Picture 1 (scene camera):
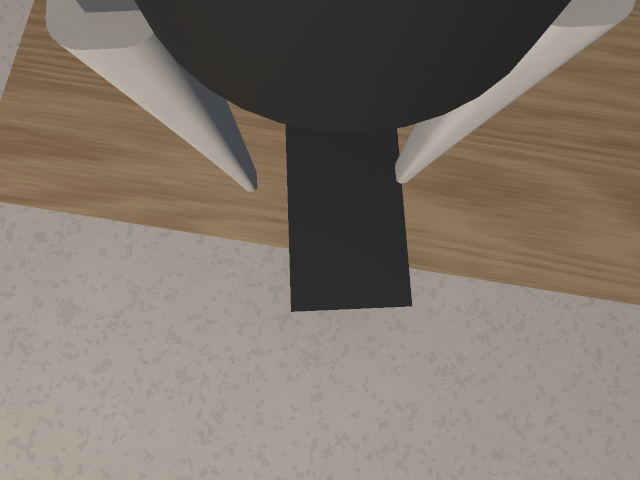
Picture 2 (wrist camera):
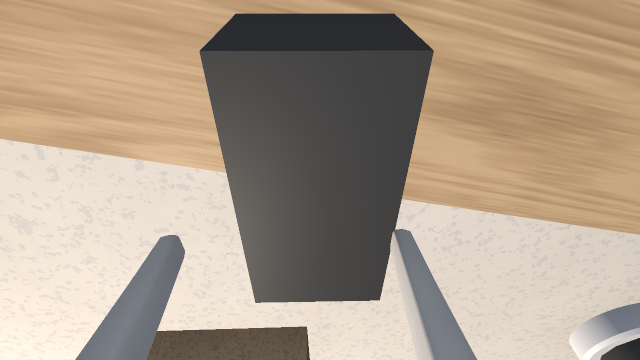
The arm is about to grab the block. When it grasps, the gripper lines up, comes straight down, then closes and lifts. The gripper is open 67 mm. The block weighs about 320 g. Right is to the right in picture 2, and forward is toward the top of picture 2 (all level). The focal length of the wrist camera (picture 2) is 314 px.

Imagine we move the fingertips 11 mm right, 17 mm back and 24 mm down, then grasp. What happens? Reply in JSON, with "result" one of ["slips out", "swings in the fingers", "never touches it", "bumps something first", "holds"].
{"result": "holds"}

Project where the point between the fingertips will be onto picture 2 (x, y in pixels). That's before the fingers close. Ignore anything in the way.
[319, 223]

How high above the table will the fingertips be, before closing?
42 mm
